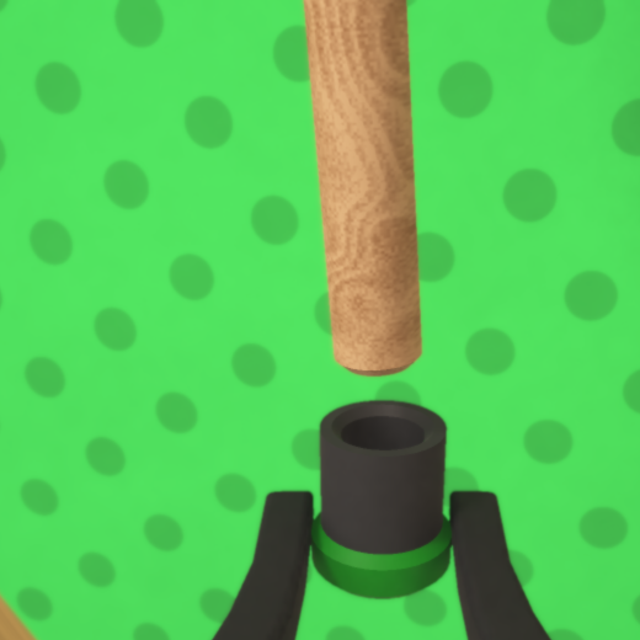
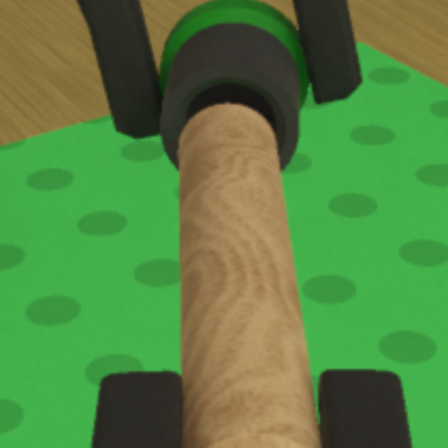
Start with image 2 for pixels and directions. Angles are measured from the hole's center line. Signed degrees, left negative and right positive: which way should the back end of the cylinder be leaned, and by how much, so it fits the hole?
-4°
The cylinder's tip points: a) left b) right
a
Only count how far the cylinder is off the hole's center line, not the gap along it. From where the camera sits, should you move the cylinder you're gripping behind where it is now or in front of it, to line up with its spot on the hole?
Behind
